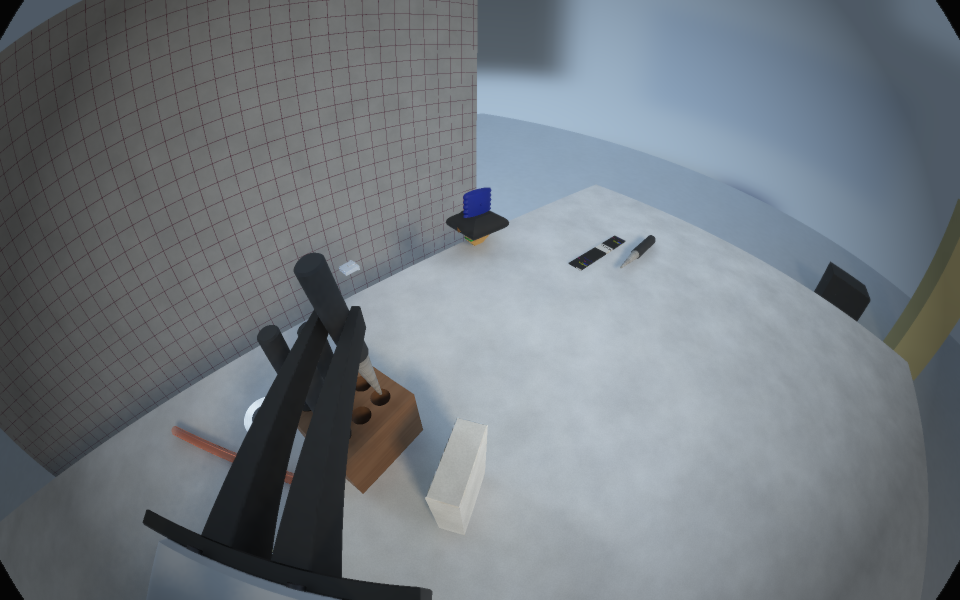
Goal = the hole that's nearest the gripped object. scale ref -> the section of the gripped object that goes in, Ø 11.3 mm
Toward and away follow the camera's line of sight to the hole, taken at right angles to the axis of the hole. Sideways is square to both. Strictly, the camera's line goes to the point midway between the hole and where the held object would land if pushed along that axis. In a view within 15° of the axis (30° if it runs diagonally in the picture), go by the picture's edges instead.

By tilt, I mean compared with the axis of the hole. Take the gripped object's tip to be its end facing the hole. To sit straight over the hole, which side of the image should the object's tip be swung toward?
Left

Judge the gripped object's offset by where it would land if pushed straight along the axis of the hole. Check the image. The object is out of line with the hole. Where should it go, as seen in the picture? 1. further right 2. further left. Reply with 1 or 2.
2

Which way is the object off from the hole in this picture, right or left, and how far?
Right, 1.0 mm

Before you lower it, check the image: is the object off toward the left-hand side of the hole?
No

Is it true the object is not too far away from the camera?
No

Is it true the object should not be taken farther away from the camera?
Yes

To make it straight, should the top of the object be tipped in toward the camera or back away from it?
It should be tipped 7 degrees back away from the camera.

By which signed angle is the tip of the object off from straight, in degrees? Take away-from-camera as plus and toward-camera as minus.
+7°

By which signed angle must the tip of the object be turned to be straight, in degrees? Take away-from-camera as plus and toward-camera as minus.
-7°
